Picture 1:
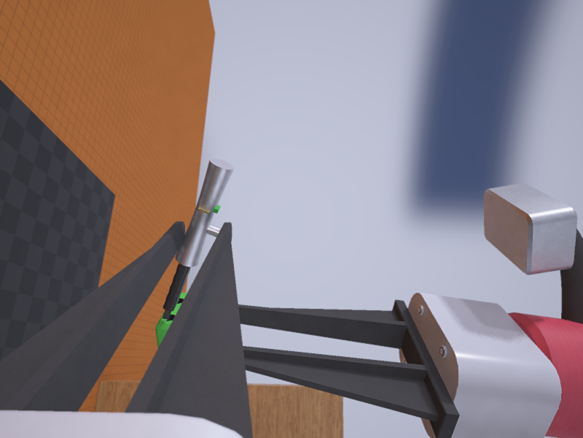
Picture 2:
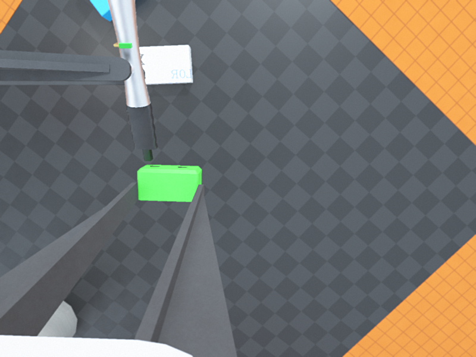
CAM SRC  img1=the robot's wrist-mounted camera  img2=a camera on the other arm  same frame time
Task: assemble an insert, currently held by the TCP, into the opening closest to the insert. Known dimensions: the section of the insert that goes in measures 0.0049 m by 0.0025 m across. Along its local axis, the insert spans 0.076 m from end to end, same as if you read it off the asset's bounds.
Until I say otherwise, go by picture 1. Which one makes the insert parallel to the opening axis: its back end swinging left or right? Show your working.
Leading end at (166, 316)
50 mm back along its center line: (201, 221)
If it were straight, that would be at (155, 211)
The difference has a component of 43.7 px right
At about 2.53 px/mm, that's 43.7 / 2.53 = 17.3 mm
Its back end leans asin(17.3 / 50) = 20° that way, so its leading end points left
Answer: Left

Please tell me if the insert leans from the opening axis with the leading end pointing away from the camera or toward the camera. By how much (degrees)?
Away, 9°

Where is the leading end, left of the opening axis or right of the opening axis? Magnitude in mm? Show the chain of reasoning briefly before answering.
Leading end at (166, 316), opening at (171, 317)
Gap along the axis ≈ 3.1 mm
Pushed straight in, it lands at (166, 322)
Its miss has a component of 5.0 px left
Scale that way ≈ 2.3 px/mm
Offset = 5.0 / 2.3 = 2.2 mm
Answer: Left, 2.2 mm

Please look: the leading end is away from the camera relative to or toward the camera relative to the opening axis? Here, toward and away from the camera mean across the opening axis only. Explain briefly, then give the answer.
Picture 1: leading end at (166, 316), opening at (171, 317)
Picture 2: leading end at (148, 160), opening at (154, 166)
Let g be the gap along the axis, d the offset away from picture 1's camera, and s the offset to the right in picture 1
s ≈ -2.2 mm
In picture 1 it looks 0.9 mm out along the axis: 0.84 g + 0.54 d = 0.9
In picture 2 it looks -3.3 mm across the axis (right is positive): 1.0 d + 0.08 s = -3.3
Solving: g = 3.1 mm, d = -3.1 mm
Answer: Toward
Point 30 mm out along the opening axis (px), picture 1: (165, 258)
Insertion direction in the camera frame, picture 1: [-0.02, 0.94, 0.34]
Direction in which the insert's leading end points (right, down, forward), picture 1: [-0.39, 0.86, 0.33]
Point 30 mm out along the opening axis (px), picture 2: (153, 107)
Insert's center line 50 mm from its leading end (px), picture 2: (131, 61)
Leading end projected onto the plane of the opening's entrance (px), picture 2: (148, 165)

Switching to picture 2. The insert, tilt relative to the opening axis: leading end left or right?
Right

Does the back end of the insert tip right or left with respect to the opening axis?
Left
